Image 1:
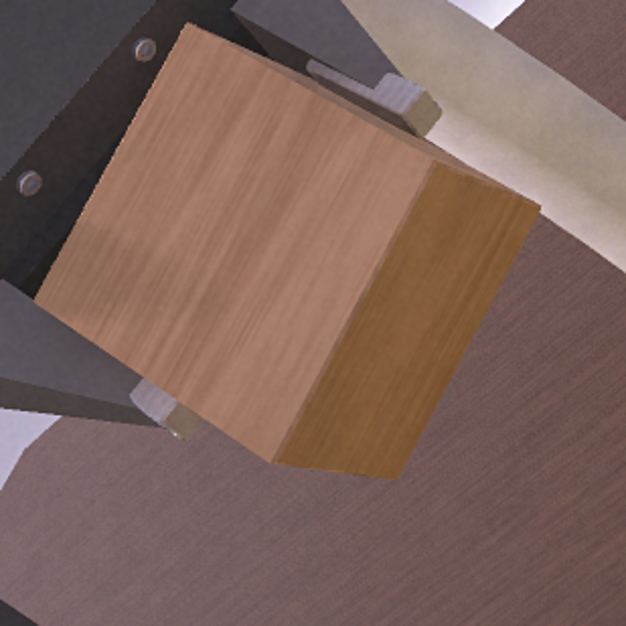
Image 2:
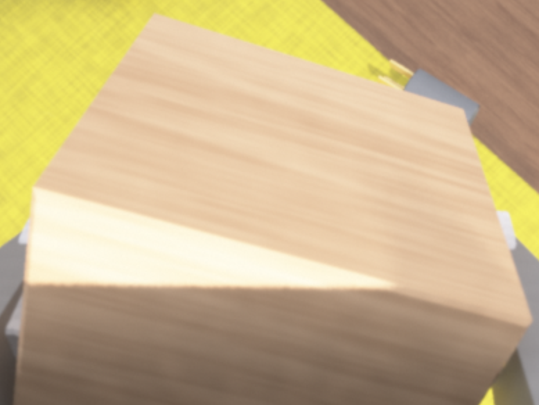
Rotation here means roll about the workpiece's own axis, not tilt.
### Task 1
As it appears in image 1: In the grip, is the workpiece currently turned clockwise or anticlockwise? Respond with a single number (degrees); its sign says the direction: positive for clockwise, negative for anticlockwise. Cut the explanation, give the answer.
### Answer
-17
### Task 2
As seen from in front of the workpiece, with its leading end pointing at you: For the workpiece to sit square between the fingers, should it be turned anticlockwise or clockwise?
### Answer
Clockwise
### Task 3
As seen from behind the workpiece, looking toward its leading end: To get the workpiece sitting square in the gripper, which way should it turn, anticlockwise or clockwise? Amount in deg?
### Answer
17° anticlockwise
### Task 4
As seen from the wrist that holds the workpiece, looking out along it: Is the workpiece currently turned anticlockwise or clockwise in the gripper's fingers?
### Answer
Clockwise
